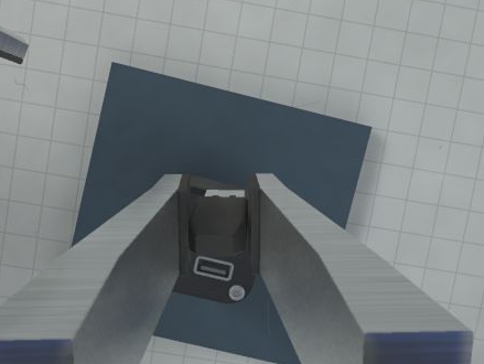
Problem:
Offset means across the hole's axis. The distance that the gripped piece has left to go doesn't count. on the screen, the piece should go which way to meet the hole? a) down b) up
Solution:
a
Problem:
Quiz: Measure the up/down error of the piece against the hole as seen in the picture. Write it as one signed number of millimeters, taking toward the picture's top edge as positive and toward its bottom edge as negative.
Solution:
+31.6 mm
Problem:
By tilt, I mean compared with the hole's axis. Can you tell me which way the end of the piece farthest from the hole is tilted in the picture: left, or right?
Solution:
Left
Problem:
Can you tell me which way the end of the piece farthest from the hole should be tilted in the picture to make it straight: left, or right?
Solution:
Right
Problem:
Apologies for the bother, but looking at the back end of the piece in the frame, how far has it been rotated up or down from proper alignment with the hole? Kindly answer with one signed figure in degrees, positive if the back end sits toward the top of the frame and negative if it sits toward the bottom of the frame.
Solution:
-14.7°
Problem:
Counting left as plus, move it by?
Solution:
5.1 mm
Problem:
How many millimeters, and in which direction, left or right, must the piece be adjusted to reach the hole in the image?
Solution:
5.1 mm, left
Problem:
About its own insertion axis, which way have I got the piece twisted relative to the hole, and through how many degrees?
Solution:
Counterclockwise, through 14.0 degrees.
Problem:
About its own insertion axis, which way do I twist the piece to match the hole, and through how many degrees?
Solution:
Clockwise, through 14.0 degrees.
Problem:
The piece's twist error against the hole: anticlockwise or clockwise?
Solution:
The twist error is anticlockwise.
